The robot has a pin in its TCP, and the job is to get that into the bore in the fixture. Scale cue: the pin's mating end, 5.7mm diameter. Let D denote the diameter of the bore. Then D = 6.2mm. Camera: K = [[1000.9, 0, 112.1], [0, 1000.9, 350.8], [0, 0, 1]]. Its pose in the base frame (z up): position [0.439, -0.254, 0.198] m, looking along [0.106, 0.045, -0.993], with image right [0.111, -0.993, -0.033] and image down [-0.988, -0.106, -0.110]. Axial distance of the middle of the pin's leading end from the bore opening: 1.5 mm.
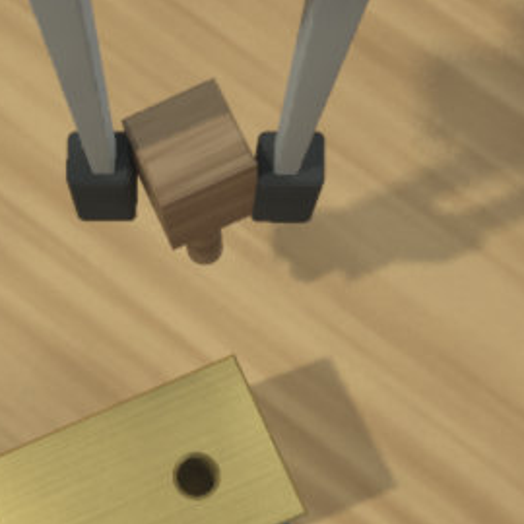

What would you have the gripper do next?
Tilt the pin's rear end 4° right, pivoting on its tip. Move the pin 2 mm left and 36 mm down in the image. Then slide it straight in.
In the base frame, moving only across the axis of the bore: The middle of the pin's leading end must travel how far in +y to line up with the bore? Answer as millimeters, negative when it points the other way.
-2
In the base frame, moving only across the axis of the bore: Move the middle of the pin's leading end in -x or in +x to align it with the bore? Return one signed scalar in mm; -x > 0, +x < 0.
36
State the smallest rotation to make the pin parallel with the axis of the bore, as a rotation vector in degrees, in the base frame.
[4, 0, 0]
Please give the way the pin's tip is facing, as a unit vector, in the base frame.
[-0.08, -0.11, -0.99]
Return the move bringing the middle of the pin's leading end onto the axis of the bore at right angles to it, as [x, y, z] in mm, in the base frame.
[-35.9, -2.2, 3.3]
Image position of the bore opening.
(196, 476)
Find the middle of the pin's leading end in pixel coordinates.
(204, 248)
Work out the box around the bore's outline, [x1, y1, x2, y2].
[176, 456, 216, 496]
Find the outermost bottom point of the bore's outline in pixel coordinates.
(196, 496)
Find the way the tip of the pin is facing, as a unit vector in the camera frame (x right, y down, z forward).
[0.14, 0.20, 0.97]
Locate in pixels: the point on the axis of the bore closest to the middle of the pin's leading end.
(196, 475)
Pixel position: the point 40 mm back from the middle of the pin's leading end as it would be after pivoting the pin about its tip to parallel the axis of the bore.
(210, 147)
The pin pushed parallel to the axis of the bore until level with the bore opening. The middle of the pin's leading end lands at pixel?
(204, 251)
